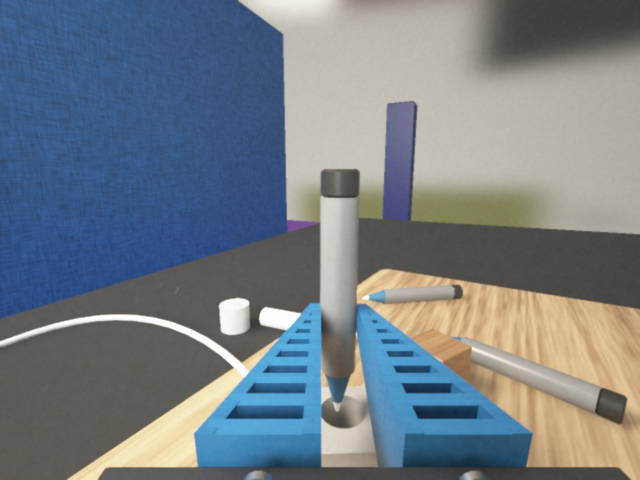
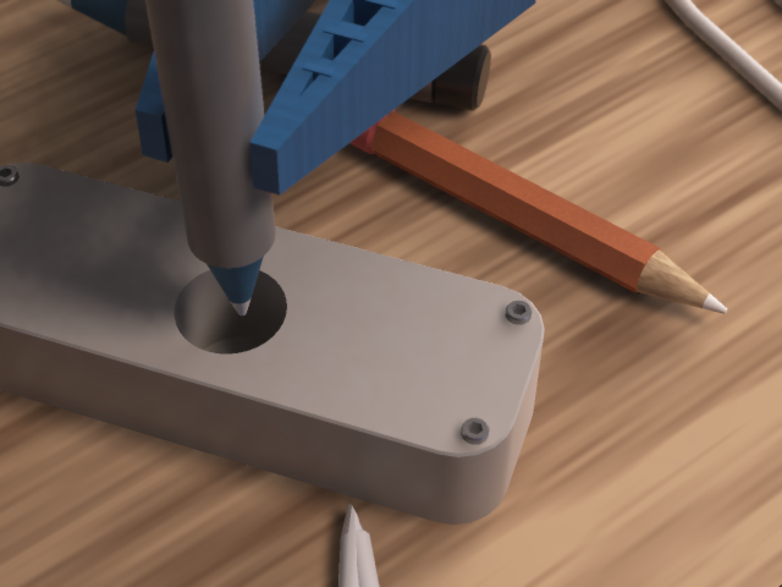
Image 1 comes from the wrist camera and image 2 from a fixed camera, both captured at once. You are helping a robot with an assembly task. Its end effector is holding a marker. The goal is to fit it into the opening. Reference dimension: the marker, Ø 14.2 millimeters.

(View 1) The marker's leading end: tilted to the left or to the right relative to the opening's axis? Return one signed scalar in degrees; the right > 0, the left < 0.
0.0

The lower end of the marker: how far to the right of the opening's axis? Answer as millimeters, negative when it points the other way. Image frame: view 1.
-2.3

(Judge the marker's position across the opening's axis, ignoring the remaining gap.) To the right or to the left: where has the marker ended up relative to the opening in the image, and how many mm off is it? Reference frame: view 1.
To the left, 2.3 mm
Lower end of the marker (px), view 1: [337, 410]
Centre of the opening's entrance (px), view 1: [342, 410]
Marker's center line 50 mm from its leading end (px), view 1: [338, 299]
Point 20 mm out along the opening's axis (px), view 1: [343, 368]
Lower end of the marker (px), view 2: [242, 312]
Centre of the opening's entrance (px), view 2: [230, 308]
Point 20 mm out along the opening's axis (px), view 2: [219, 231]
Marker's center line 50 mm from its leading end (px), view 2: [213, 98]
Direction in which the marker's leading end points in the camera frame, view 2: [0.00, 0.63, 0.78]
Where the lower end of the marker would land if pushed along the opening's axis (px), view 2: [242, 313]
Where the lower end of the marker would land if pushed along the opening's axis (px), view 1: [337, 410]
